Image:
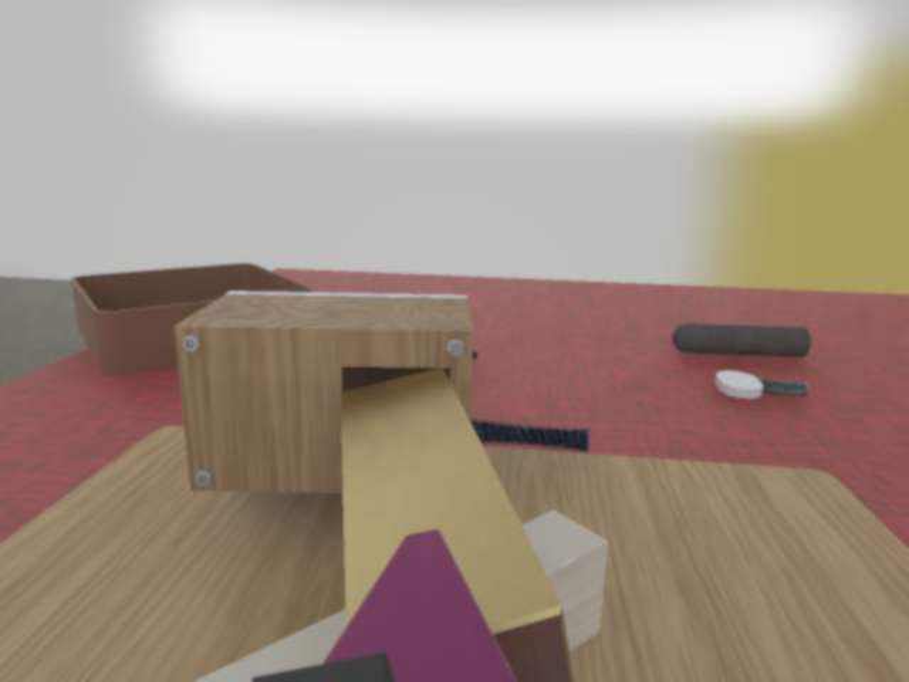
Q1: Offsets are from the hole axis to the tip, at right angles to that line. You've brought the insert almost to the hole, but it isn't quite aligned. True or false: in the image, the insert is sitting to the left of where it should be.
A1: False

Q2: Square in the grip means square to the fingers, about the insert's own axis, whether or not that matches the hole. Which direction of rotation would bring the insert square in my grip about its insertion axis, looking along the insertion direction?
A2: Counterclockwise

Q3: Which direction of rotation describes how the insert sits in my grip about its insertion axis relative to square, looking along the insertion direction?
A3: Clockwise

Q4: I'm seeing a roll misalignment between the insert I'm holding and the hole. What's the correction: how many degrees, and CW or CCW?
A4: 12° CW

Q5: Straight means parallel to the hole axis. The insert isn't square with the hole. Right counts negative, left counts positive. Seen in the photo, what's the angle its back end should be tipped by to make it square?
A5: 9°

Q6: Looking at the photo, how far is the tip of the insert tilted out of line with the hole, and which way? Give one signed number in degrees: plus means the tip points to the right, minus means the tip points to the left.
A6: -9°

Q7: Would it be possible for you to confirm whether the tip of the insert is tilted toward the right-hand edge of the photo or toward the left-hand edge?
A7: It is tilted toward the left-hand edge.
